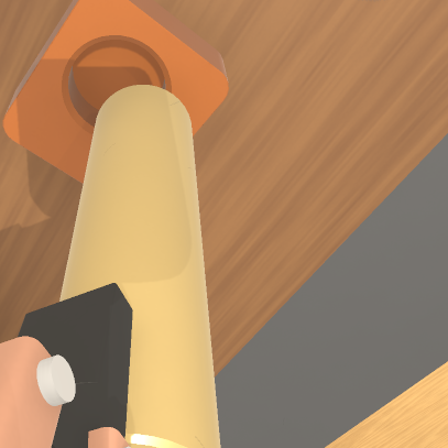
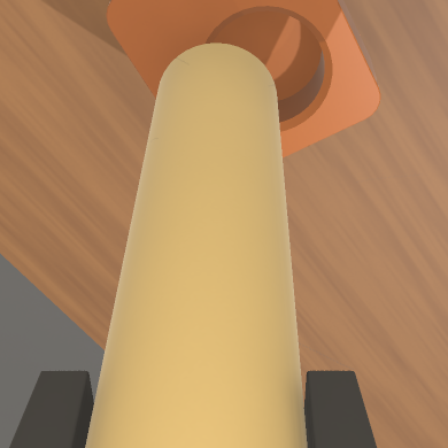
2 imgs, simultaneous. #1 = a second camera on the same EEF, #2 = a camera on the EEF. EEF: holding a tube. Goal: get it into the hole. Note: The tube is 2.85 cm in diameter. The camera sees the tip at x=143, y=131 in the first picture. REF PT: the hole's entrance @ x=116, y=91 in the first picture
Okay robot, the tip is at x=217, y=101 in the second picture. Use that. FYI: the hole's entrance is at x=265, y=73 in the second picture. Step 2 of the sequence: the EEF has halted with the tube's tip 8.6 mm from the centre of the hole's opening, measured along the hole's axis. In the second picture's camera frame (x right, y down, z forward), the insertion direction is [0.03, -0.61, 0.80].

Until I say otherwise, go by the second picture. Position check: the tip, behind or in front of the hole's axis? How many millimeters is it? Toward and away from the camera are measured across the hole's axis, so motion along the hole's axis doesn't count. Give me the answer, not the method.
behind, 4.2 mm
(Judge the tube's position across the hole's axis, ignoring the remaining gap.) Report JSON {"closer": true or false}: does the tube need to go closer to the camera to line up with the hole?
{"closer": true}
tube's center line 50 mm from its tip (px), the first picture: x=138, y=224
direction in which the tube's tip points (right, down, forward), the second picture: [0.00, -0.61, 0.80]
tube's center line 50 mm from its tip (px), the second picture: x=210, y=215
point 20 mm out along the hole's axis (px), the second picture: x=265, y=108
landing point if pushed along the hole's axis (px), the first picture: x=143, y=119
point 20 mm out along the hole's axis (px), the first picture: x=113, y=120
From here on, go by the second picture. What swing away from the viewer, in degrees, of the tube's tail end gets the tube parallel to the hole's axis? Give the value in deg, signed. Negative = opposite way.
0
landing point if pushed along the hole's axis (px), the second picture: x=219, y=86
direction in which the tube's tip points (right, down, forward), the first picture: [0.00, -0.61, 0.80]
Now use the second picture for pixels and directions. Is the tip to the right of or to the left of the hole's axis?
left
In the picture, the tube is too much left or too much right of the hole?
Too much left
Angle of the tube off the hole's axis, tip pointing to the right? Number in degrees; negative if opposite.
-2
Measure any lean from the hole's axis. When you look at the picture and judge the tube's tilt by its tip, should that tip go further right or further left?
The tip should go further right.
